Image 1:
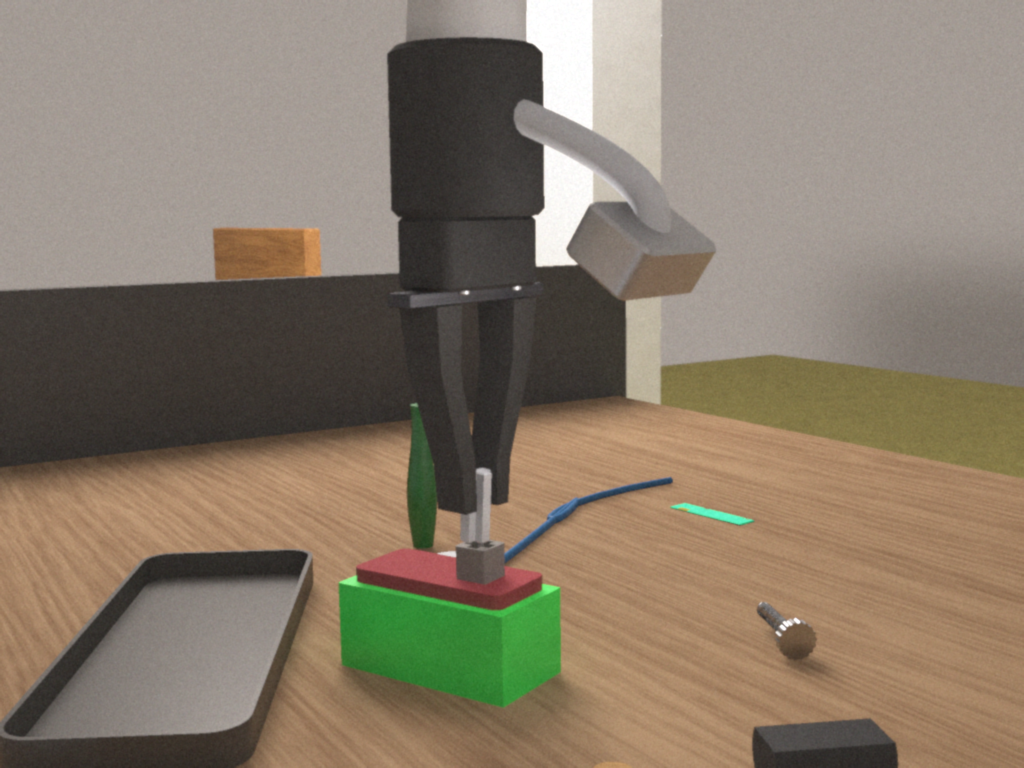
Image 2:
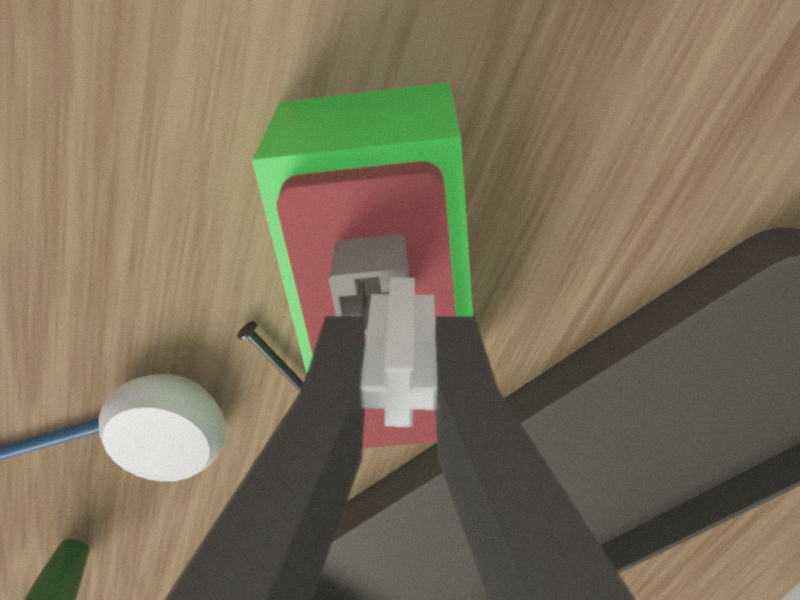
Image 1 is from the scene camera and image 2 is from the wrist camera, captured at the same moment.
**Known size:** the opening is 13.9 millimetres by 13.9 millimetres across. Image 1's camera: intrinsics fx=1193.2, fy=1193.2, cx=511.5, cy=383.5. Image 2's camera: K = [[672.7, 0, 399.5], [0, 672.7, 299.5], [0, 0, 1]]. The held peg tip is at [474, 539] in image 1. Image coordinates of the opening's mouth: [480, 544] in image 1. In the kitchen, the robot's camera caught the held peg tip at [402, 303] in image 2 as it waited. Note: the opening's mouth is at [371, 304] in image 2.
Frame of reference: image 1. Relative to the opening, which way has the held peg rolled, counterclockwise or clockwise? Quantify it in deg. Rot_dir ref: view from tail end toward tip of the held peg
7 degrees clockwise
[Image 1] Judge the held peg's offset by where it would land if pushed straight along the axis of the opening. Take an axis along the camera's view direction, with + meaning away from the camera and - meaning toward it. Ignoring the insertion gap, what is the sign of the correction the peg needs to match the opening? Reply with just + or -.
+
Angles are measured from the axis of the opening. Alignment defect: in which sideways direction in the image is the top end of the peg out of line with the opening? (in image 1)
Right
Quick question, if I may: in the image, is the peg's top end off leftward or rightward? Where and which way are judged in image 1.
It is off 3° rightward.
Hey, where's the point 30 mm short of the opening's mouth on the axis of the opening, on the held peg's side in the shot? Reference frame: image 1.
[478, 480]
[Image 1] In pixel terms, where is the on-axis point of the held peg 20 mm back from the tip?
[475, 497]
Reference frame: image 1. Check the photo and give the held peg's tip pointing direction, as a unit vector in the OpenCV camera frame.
[-0.03, 0.99, 0.15]
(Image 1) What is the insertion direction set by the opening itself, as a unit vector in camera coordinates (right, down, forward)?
[0.02, 0.99, 0.14]
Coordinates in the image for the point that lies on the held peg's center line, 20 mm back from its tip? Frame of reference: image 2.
[400, 358]
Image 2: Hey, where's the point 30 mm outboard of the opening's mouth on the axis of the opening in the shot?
[365, 394]
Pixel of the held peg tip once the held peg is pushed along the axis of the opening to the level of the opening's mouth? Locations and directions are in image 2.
[402, 292]
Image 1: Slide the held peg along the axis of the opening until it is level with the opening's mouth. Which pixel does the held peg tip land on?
[474, 548]
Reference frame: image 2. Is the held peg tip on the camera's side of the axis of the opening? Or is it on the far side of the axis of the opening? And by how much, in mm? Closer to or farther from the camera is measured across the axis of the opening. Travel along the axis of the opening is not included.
3.4 mm to the camera's side
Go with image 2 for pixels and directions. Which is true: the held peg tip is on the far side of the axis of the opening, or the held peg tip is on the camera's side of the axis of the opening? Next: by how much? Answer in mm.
3.4 mm to the camera's side
